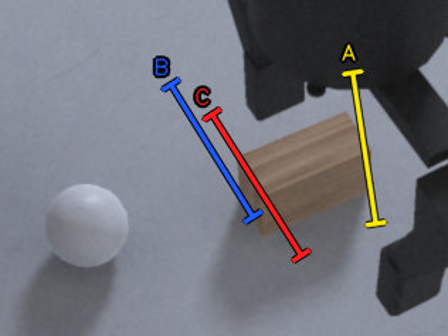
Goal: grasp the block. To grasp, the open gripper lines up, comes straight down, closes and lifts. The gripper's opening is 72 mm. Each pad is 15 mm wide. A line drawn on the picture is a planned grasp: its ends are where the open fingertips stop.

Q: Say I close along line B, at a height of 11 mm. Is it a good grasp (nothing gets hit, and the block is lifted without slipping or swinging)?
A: No
